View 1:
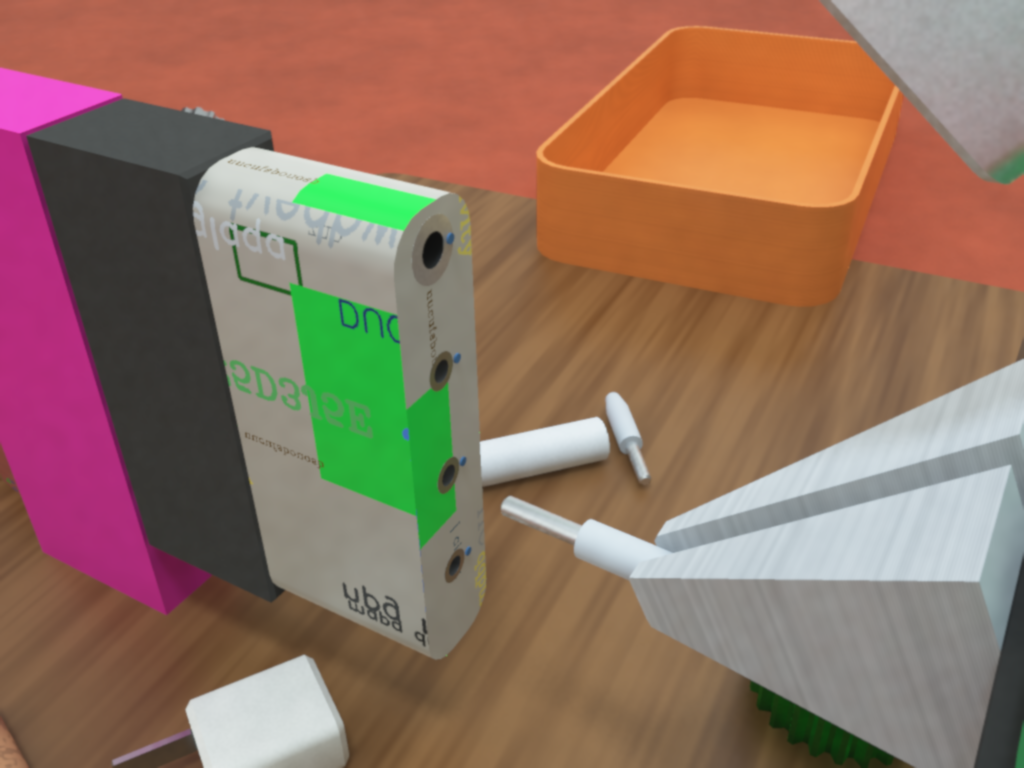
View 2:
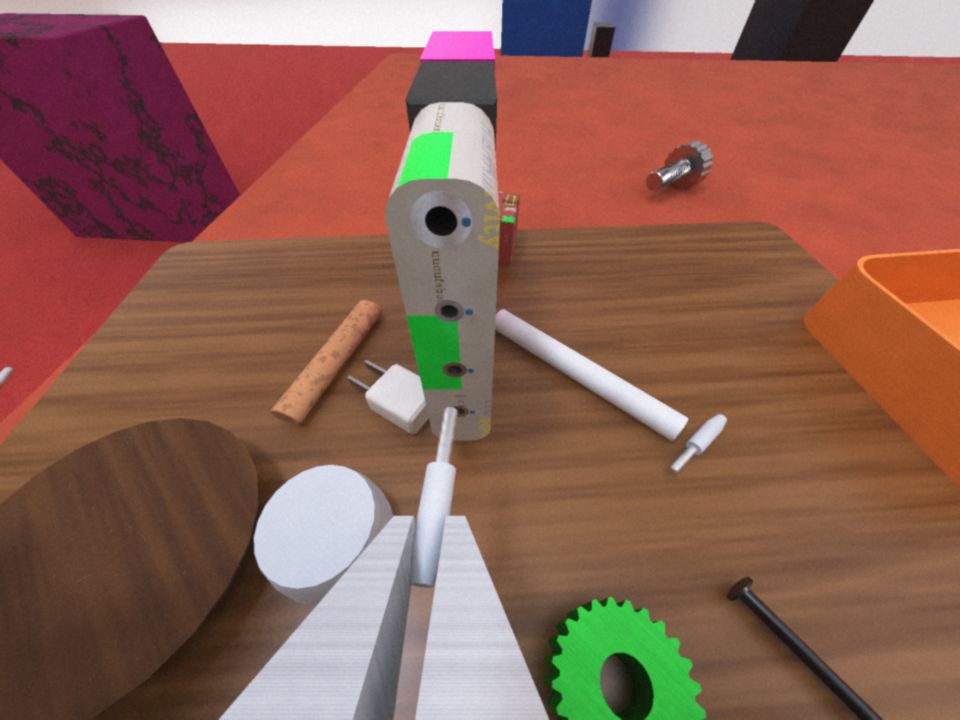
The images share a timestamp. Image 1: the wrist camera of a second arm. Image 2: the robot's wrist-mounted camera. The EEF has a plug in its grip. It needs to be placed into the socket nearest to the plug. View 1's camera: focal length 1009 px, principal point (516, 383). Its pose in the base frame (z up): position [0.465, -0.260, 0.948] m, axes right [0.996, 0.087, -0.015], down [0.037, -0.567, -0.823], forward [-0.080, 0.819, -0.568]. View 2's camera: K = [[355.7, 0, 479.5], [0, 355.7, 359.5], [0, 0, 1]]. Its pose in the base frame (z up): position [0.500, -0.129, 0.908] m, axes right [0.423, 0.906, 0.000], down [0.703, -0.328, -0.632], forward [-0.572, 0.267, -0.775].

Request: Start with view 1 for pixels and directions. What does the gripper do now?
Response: Tilt the plug's tail end 2° toward the top of the picture and 5° to the far side, pivoting on its tip. Shift the plug 2 mm toward the top of the picture and 1 mm to the near side. Then slide it straight in.
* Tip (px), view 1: (505, 504)
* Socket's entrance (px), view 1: (448, 475)
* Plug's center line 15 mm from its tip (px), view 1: (571, 532)
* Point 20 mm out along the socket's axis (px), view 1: (537, 508)
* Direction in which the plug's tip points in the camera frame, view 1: [-0.82, -0.29, 0.50]
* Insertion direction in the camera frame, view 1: [-0.87, -0.27, 0.42]
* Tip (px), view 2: (451, 409)
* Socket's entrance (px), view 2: (454, 370)
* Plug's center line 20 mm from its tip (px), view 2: (440, 475)
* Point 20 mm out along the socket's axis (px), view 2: (451, 427)
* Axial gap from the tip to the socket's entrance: 13 mm
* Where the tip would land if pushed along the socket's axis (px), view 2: (453, 373)
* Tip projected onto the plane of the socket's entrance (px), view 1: (447, 483)
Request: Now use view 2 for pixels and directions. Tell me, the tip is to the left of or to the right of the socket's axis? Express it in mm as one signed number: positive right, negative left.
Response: 0
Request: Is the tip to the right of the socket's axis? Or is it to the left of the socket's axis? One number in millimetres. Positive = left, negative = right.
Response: 0
